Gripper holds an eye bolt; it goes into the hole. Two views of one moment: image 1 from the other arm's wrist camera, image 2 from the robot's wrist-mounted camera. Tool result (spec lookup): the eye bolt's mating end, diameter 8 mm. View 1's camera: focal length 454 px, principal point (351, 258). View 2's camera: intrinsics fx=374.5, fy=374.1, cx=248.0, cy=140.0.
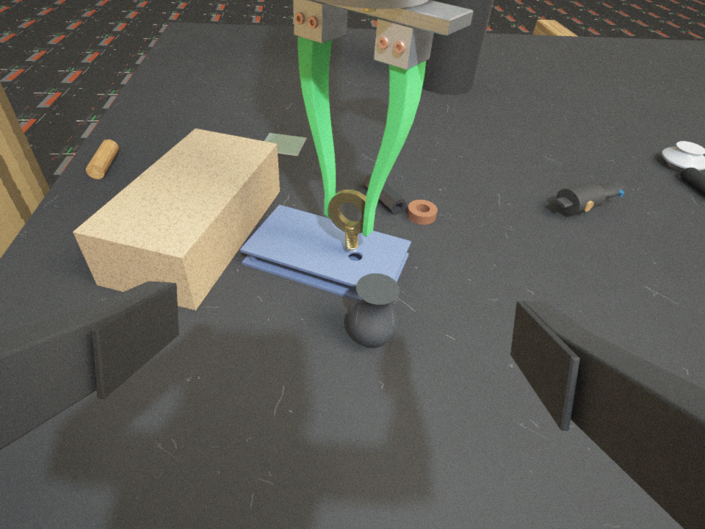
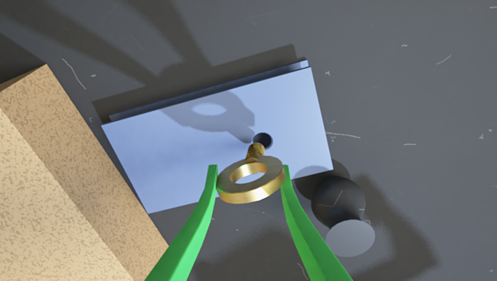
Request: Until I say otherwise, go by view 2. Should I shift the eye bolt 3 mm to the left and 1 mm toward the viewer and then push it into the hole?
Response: Not yet. That move goes the wrong way. Tilt the eye bolt's tail end 7° to the right and 3° away from the viewer, pivoting on its tip. Move the eye bolt 3 mm to the right and 1 mm toward the viewer. Then guide it straight in.
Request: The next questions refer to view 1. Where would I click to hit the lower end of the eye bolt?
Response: (351, 246)
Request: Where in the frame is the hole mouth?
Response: (355, 255)
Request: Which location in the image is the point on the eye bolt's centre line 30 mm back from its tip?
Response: (350, 204)
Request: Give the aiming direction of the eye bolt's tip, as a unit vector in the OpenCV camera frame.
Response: [0.01, 0.81, 0.58]
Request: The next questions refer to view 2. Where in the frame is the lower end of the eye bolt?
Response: (256, 149)
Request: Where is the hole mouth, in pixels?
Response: (262, 141)
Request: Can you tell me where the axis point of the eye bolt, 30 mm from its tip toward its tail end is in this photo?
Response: (248, 184)
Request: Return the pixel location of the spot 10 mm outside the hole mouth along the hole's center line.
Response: (263, 152)
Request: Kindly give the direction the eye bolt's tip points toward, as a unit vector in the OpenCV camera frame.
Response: [0.12, -0.42, 0.90]
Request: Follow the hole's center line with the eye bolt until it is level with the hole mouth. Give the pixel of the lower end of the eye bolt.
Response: (256, 143)
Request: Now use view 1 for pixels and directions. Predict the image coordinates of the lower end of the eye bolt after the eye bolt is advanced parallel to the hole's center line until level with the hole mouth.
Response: (351, 254)
